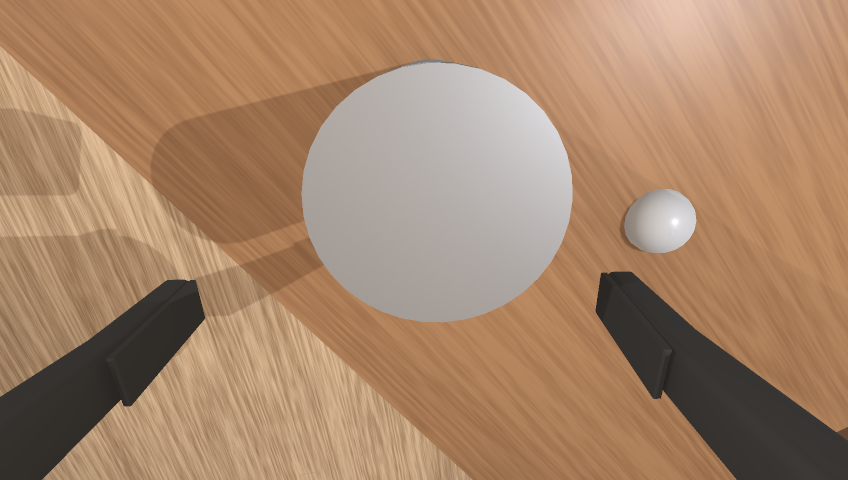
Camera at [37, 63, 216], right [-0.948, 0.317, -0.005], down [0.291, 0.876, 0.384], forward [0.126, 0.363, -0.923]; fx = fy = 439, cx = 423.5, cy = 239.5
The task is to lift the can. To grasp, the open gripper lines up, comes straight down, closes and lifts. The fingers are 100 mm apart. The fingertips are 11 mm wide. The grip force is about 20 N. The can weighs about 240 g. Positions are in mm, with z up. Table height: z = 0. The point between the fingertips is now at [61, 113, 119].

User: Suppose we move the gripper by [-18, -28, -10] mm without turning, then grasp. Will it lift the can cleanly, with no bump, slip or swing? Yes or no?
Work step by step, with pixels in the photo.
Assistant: Open fingertips: [229, 165] and [638, 156]
Their height above the table: 109 mm
Way in: clear.
The fingers overlap it by 25 mm from their tips.
Width at the pads: 52 mm
Once gripped, the pads press on it head-on.
Weight: about 240 g
Center of mass: [432, 145], 4 mm horizontally from the middle of where it's gripped
The pads can hold that.
Answer: Yes

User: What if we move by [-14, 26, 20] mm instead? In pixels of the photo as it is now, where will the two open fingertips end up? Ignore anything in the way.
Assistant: [270, 419] and [711, 412]

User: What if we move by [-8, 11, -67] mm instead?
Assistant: [312, 230] and [562, 225]

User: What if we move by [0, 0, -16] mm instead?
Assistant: [228, 269] and [576, 263]
